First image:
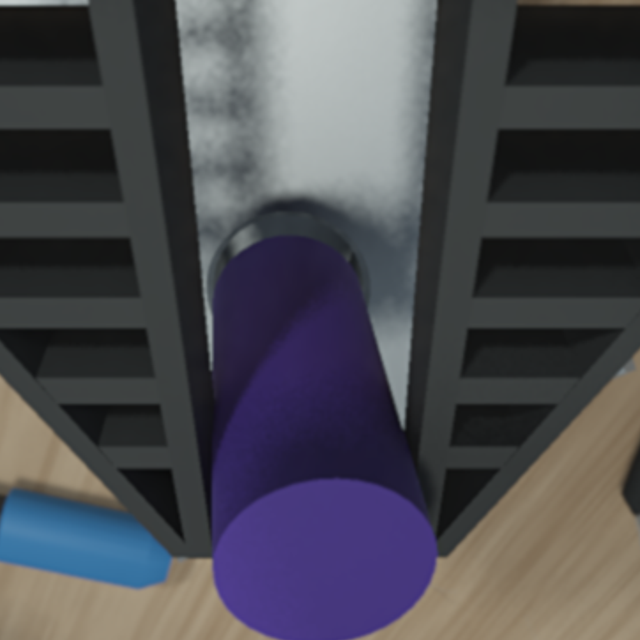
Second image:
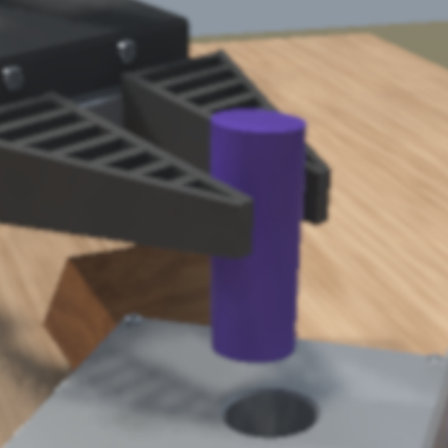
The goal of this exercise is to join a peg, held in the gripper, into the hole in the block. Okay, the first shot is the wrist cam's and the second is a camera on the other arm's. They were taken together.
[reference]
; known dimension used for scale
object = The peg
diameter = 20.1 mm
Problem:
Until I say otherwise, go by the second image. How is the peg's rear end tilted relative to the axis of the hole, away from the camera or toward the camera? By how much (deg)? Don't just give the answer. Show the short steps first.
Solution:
If it were straight, the peg would be seen about 64° from end-on
It's seen about 67° from end-on
Its rear end leans 67 - 64 = 3° away from the camera, so its leading end points toward the camera
Answer: 3° away
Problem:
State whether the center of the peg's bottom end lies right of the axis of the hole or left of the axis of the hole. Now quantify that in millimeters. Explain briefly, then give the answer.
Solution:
Leading end at x=253, y=346, hole at x=270, y=412
Gap along the axis ≈ 15.8 mm
Pushed straight in, it lands at x=254, y=404
Its miss has a component of 15.9 px left
Scale that way ≈ 4.1 px/mm
Offset = 15.9 / 4.1 = 3.9 mm
Answer: 3.9 mm left
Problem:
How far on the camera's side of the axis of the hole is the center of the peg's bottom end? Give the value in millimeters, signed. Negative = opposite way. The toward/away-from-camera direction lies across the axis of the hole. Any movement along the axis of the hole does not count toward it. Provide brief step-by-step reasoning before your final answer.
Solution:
The second image: leading end at x=253, y=346, hole at x=270, y=412
The first image: leading end at x=288, y=308, hole at x=288, y=292
Let g be the gap along the axis, d the offset away from the second image's camera, and s the offset to the right in the second image
s ≈ -3.9 mm
In the second image it looks 15.6 mm out along the axis: 0.87 g + 0.49 d = 15.6
In the first image it looks 2.1 mm out along the axis: 0.43 g - 0.63 d + 0.64 s = 2.1
Solving: g = 15.9 mm, d = 3.6 mm
Answer: -3.6
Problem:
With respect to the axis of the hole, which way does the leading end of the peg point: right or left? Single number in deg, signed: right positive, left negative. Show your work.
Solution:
Leading end at x=253, y=346
50 mm back along its center line: x=259, y=124
If it were straight, that would be at x=249, y=127
The difference has a component of 9.6 px right
At about 4.77 px/mm, that's 9.6 / 4.77 = 2.0 mm
Its rear end leans asin(2.0 / 50) = 2° that way, so its leading end points left
Answer: -2
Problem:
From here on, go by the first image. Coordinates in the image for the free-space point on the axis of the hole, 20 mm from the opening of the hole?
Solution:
x=289, y=359
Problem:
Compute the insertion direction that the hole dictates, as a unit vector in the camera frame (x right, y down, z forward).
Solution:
[-0.03, -0.65, 0.76]
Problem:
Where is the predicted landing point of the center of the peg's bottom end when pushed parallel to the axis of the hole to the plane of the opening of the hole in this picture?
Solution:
x=287, y=258
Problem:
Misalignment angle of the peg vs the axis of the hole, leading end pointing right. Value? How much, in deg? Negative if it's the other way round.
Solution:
-4
